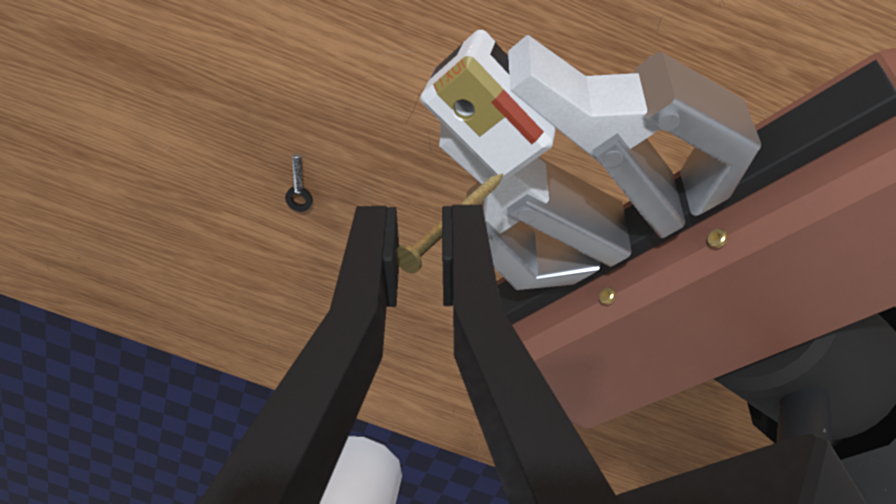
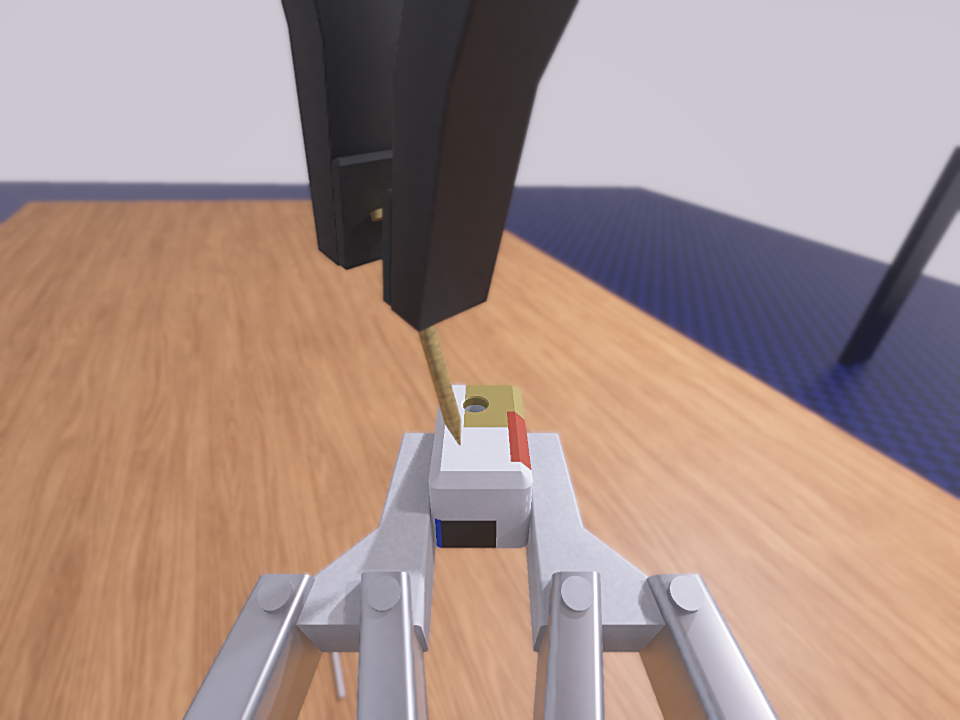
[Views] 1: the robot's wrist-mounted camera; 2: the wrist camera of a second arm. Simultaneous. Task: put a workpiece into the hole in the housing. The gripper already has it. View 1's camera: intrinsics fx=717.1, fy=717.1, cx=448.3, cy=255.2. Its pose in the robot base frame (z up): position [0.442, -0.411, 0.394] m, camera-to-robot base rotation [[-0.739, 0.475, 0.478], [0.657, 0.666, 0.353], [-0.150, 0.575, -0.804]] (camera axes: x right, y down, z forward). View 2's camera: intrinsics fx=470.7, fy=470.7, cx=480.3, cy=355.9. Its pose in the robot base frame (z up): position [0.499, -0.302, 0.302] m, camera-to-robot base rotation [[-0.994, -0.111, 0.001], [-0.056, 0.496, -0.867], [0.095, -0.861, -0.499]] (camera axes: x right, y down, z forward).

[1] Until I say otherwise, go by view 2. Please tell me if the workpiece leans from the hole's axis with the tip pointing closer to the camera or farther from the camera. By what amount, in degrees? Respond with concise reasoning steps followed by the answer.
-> If it were straight, the workpiece would be seen about 49° from end-on
It's seen about 66° from end-on
Its rear end leans 66 - 49 = 17° farther from the camera, so its tip points closer to the camera
Answer: Closer, 17°
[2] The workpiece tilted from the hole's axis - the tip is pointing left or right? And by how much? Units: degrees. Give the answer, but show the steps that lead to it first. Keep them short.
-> Tip at [459, 444]
10 mm back along its center line: [442, 385]
If it were straight, that would be at [458, 391]
The difference has a component of 16.2 px left
At about 6.76 px/mm, that's 16.2 / 6.76 = 2.4 mm
Its rear end leans asin(2.4 / 10) = 14° that way, so its tip points right
Answer: Right, 14°
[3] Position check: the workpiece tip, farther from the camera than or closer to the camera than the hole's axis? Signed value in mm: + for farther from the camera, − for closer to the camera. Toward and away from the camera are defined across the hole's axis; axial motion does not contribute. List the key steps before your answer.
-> View 2: tip at [459, 444], hole at [475, 403]
View 1: tip at [502, 173], hole at [463, 110]
Let g be the gap along the axis, d the offset away from view 2's camera, and s the offset to the right in view 2
s ≈ -2.7 mm
In view 2 it looks -6.3 mm out along the axis: 0.81 g + 0.59 d + 0.01 s = -6.3
In view 1 it looks 13.6 mm across the axis (right is positive): -0.92 d + 0.39 s = 13.6
Solving: g = 3.9 mm, d = -15.9 mm
Answer: -15.9
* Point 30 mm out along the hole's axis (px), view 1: [431, 185]
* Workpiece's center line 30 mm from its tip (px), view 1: [425, 243]
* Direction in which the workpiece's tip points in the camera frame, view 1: [0.55, -0.53, 0.65]
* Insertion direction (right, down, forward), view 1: [0.21, -0.62, 0.75]
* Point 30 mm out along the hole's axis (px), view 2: [473, 248]
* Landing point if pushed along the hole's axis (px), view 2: [460, 462]
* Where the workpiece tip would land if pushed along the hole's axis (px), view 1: [505, 164]
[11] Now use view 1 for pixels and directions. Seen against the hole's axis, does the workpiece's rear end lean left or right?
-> Left
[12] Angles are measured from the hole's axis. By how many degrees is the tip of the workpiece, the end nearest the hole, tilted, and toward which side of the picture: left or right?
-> 21° to the right
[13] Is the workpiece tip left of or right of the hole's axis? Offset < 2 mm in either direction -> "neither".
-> Right
